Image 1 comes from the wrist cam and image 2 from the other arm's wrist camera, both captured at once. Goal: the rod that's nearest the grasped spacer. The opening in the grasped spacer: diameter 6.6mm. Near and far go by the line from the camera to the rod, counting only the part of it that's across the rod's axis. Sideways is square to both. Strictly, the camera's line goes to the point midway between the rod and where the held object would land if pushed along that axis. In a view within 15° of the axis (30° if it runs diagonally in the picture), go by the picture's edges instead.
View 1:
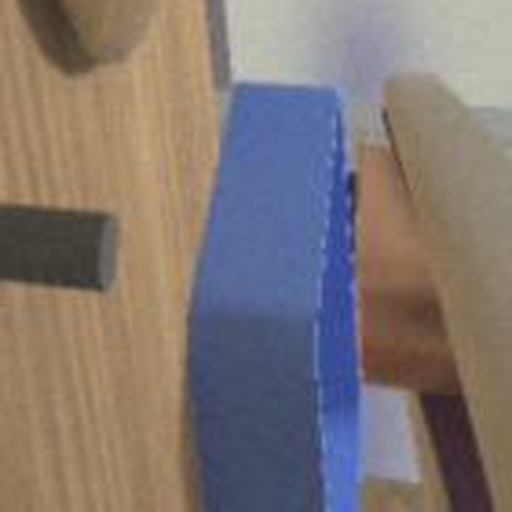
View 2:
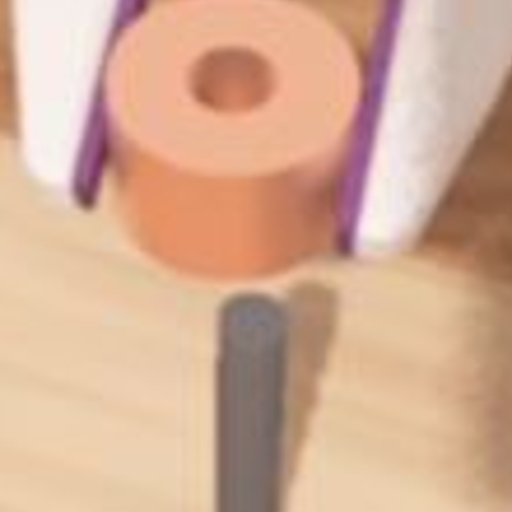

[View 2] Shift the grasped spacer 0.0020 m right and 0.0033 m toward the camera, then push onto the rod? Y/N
No. That move goes the wrong way. Shift the grasped spacer 0.0020 m right and 0.0033 m away from the camera. Then push it straight on.
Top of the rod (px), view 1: (109, 252)
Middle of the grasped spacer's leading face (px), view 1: (362, 257)
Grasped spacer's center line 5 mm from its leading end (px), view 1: (425, 263)
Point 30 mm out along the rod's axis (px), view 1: (487, 290)
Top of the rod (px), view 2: (252, 319)
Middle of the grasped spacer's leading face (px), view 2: (230, 190)
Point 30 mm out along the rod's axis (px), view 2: (260, 70)
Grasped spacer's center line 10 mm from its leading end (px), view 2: (231, 100)
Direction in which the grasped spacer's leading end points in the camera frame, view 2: [0.03, 0.65, 0.76]
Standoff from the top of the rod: 0.0204 m
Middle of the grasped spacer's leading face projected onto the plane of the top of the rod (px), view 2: (226, 351)
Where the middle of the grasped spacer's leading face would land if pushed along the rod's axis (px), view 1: (121, 233)
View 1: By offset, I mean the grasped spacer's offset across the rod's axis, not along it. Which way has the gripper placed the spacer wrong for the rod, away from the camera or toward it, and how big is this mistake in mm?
Away from the camera, 3.6 mm.
